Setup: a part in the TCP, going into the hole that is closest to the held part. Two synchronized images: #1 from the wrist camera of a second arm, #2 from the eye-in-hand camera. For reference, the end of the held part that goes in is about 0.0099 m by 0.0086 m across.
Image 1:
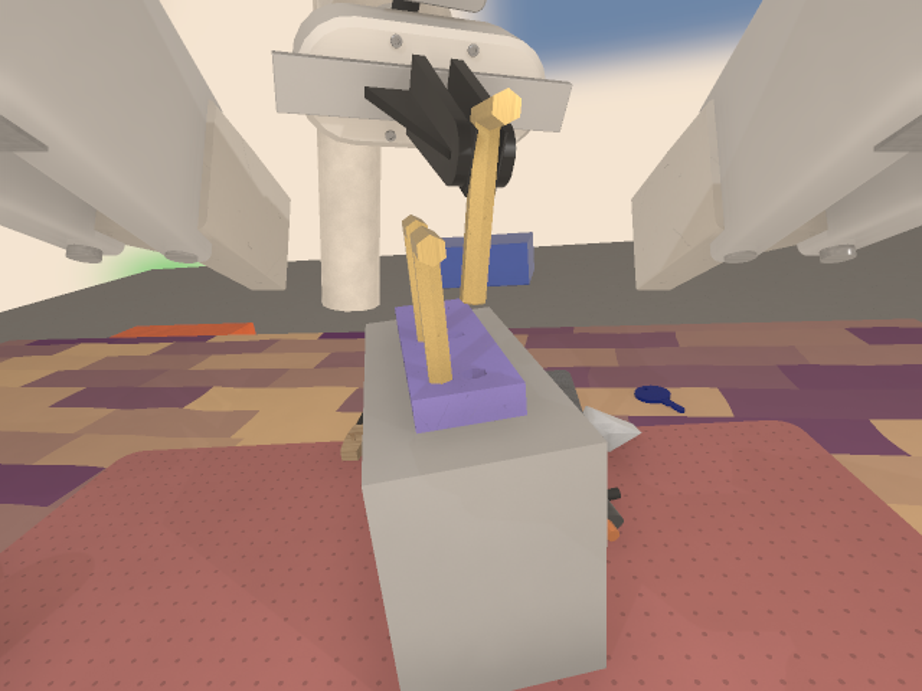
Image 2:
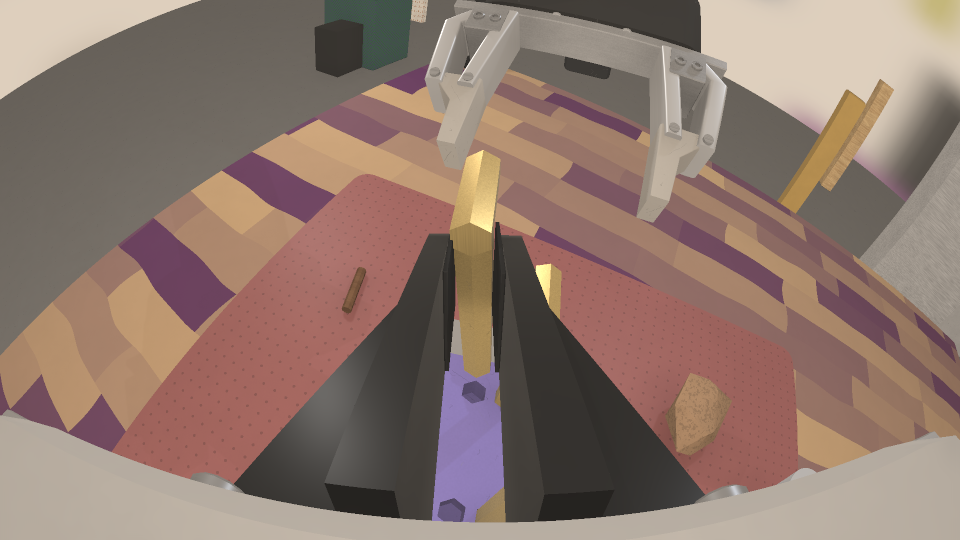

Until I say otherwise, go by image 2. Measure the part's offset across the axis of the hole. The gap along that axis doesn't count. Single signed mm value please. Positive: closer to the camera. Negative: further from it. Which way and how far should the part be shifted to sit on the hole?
-3.2
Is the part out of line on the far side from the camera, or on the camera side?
On the camera side, 3.2 mm.
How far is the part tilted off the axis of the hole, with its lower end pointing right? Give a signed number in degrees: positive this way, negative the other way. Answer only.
9.4
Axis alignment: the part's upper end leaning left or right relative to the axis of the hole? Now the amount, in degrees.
Left, 9.4°
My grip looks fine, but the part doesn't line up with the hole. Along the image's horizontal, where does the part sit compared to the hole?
To the left of it.
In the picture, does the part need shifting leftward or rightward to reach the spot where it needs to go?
It needs shifting rightward.
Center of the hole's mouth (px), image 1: [474, 373]
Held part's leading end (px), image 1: [472, 302]
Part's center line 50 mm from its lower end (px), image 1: [483, 158]
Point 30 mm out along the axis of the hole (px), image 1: [467, 297]
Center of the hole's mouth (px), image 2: [474, 392]
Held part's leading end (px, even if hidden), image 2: [477, 365]
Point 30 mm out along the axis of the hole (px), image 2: [487, 355]
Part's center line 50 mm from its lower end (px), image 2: [474, 265]
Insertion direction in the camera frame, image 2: [-0.16, 0.65, 0.74]
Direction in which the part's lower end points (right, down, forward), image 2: [0.01, 0.66, 0.75]
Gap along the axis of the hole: 0.0270 m
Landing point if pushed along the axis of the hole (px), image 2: [467, 397]
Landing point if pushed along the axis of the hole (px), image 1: [478, 369]
